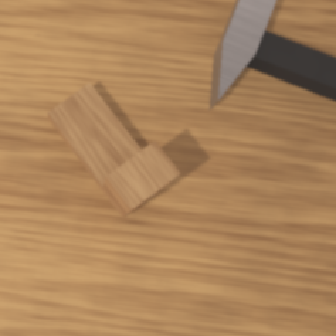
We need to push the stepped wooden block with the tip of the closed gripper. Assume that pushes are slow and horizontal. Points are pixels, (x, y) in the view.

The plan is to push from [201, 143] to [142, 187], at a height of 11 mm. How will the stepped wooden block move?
It slides, and turns clockwise by about 40° (seen from above).

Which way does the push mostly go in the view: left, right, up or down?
left
